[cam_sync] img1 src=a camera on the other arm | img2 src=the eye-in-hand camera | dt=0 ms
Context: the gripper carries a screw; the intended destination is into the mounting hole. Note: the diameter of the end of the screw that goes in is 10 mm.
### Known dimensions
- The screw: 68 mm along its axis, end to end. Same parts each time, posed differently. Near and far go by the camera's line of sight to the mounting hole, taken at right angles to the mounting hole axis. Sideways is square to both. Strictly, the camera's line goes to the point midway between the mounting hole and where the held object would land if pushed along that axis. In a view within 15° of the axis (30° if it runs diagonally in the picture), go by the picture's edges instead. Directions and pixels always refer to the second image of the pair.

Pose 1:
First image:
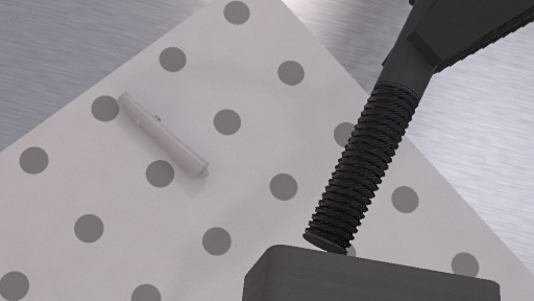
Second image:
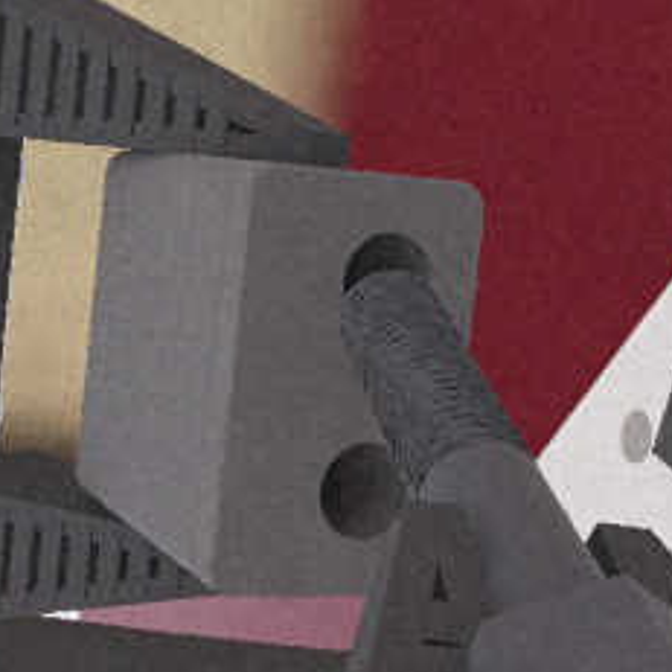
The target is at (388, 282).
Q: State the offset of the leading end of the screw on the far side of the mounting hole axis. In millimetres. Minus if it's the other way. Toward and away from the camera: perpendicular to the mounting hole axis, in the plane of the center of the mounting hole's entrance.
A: -2.4

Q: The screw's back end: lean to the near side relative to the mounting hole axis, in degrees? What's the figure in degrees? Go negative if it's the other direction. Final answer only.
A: 13
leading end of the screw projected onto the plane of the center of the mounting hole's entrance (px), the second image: (360, 307)
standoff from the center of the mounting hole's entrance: 5.6 mm

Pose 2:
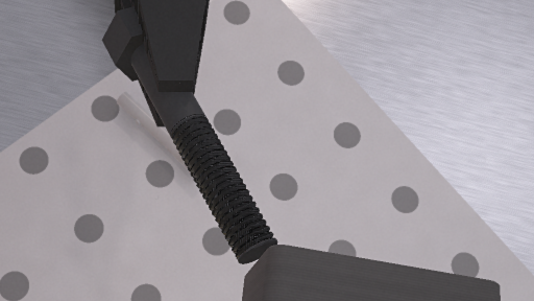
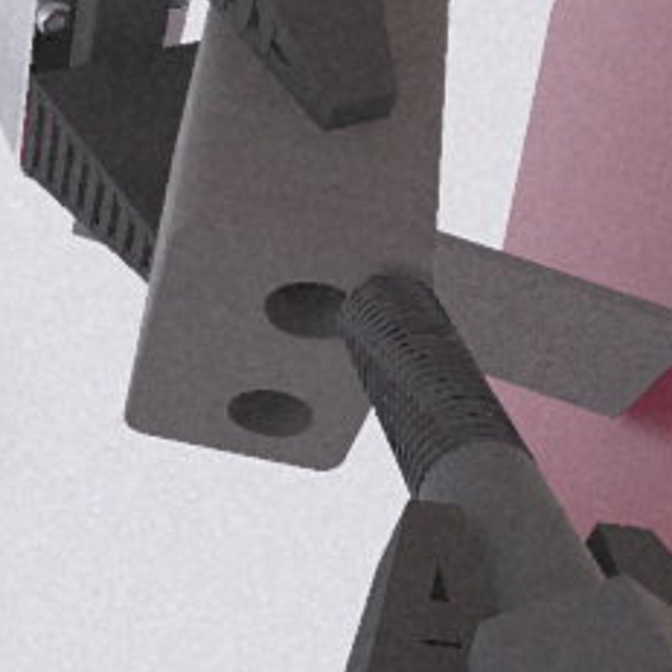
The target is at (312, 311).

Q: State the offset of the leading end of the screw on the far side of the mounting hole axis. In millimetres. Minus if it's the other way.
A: -7.4

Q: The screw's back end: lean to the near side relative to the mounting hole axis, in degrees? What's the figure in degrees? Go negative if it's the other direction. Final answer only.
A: 32
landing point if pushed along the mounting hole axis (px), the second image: (390, 276)
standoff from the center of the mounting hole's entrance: 4.7 mm

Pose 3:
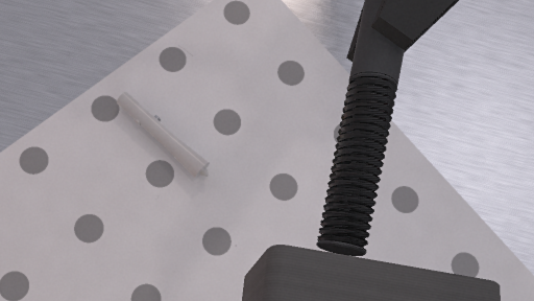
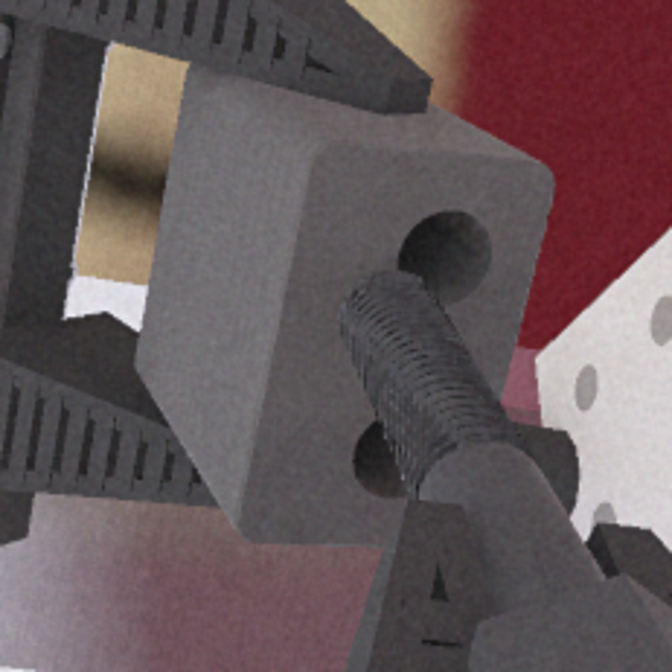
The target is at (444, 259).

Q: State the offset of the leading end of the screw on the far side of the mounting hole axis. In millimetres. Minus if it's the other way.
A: -3.3

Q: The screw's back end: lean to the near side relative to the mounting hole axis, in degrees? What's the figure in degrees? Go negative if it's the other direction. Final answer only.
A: 7
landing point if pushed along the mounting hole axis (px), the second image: (372, 300)
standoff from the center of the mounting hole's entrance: 4.0 mm

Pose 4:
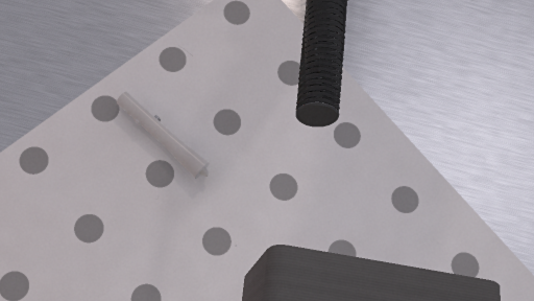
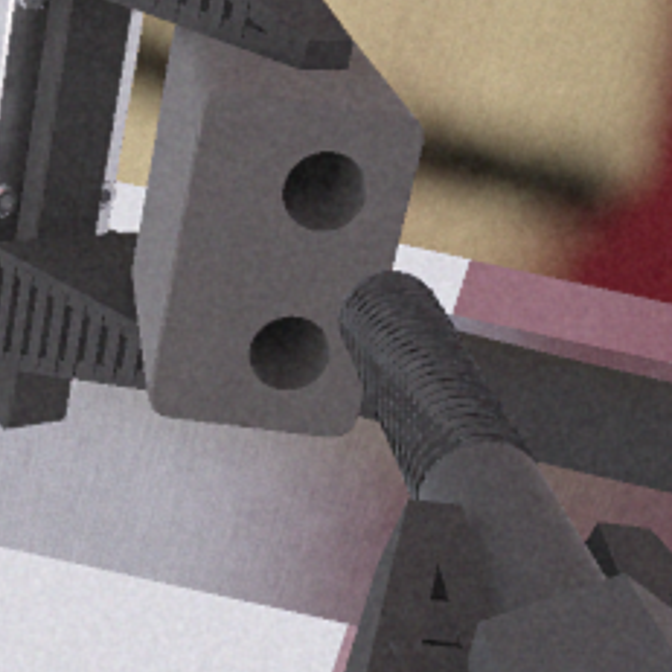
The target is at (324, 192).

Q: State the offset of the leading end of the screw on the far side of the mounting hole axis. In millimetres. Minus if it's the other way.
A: 0.0

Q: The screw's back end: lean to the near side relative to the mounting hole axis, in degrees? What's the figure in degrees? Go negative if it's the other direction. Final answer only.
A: 0
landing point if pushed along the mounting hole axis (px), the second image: (324, 192)
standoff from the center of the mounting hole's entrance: 36.9 mm

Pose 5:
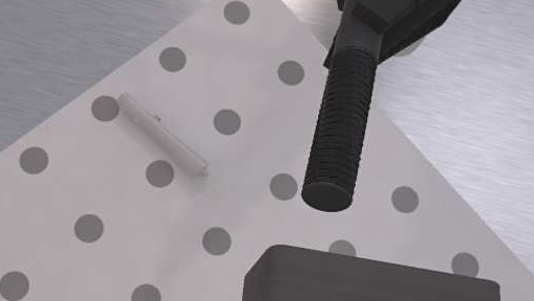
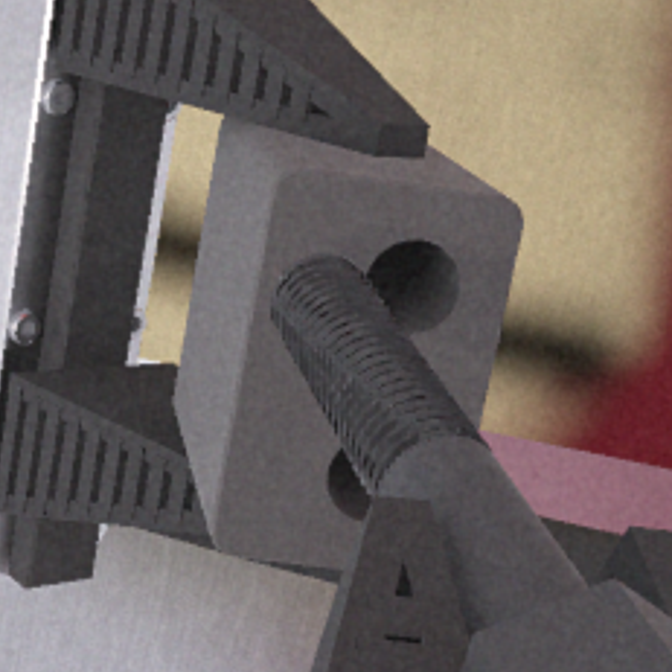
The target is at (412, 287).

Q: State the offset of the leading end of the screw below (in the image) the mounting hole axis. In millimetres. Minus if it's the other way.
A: -2.3

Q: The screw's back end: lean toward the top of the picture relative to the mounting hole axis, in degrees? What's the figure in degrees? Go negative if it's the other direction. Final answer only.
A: -9
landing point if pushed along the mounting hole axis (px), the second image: (297, 267)
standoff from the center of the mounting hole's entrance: 11.6 mm
